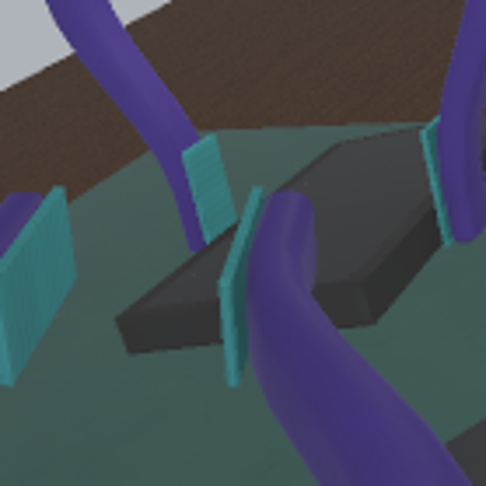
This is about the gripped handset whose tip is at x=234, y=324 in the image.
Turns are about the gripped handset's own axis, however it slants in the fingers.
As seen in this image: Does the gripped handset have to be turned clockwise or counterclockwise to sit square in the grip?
clockwise
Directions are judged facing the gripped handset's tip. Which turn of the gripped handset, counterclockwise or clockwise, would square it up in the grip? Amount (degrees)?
clockwise, 5°
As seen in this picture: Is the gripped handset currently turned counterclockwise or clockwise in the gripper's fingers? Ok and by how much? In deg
counterclockwise, 5°
